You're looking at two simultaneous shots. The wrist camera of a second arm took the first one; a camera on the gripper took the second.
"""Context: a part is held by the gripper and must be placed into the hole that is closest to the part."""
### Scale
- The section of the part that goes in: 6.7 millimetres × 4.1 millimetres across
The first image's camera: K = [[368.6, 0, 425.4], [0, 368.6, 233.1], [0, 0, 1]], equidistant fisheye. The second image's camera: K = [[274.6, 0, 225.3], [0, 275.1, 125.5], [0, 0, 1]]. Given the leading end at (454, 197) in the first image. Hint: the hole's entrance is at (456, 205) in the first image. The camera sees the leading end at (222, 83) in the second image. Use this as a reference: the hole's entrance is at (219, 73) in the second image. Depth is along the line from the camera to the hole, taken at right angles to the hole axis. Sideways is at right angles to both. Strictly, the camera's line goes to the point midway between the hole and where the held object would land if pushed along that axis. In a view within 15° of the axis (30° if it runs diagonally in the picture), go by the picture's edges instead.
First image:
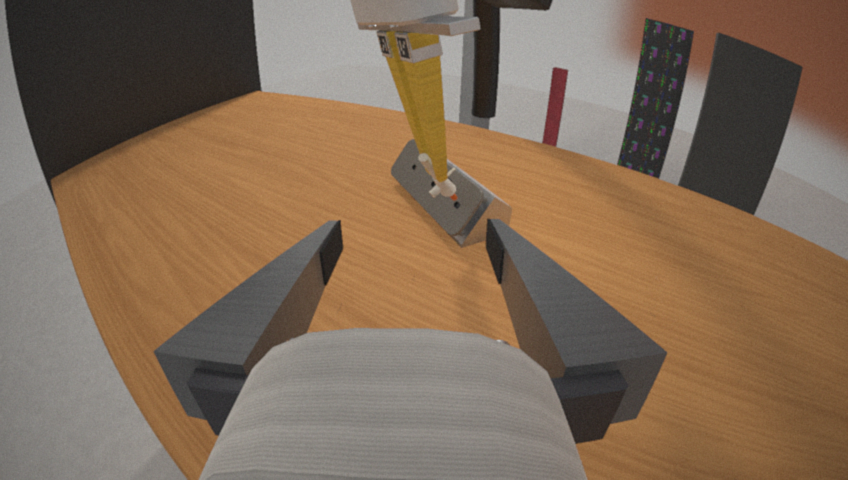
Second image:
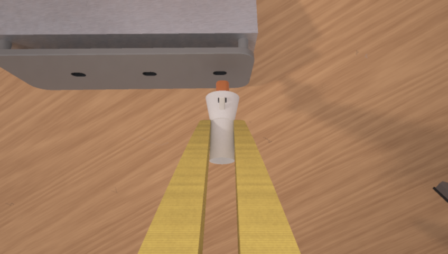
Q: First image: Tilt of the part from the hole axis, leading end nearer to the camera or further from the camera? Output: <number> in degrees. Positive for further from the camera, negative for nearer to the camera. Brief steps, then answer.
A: Leading end at (454, 197)
30 mm back along its center line: (433, 171)
If it were straight, that would be at (425, 182)
The difference has a component of 0.7 px nearer to the camera
At about 0.88 px/mm, that's 0.7 / 0.88 = 0.8 mm
Its tail end leans asin(0.8 / 30) = 2° that way, so its leading end points further from the camera
So: 2

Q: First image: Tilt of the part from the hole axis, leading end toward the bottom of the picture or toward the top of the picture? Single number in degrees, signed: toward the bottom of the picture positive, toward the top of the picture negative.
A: 18

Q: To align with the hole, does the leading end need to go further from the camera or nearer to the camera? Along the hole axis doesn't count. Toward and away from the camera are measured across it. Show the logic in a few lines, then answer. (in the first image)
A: The first image: leading end at (454, 197), hole at (456, 205)
The second image: leading end at (222, 83), hole at (219, 73)
Let g be the gap along the axis, d the offset away from the first image's camera, and s the offset downward in the first image
s ≈ -3.8 mm
In the first image it looks 4.2 mm out along the axis: 0.73 g + 0.68 d + 0.01 s = 4.2
In the second image it looks 1.3 mm across the axis (right is positive): -0.99 d + 0.16 s = 1.3
Solving: g = 7.6 mm, d = -1.9 mm
So: further
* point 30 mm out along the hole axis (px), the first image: (428, 190)
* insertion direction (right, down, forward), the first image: [0.71, 0.29, 0.65]
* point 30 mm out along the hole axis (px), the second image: (220, 127)
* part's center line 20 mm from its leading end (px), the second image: (222, 114)
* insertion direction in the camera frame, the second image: [-0.02, -0.97, 0.26]
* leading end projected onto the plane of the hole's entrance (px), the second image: (222, 69)
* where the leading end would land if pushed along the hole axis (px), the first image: (460, 201)

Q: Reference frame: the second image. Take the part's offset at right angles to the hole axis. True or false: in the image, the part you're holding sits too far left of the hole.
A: False

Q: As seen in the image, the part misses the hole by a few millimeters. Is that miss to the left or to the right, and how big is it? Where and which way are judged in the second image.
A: To the right, 1.4 mm
